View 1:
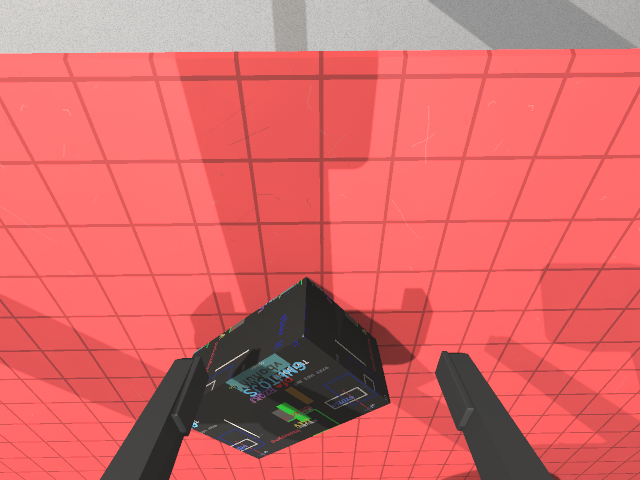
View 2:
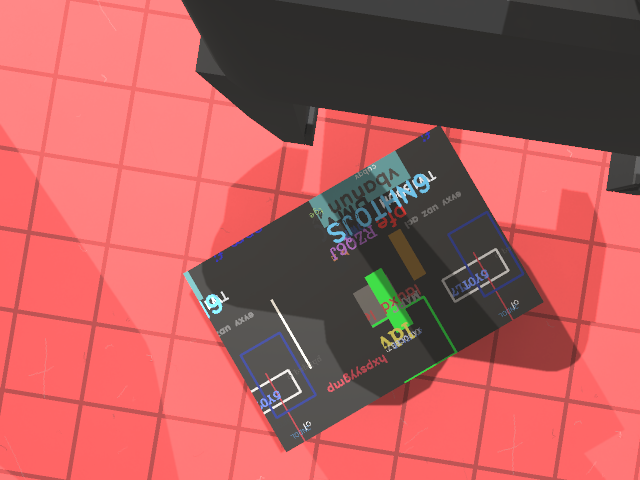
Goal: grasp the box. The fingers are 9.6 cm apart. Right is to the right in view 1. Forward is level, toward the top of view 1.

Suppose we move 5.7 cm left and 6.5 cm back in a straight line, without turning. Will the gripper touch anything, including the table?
No.
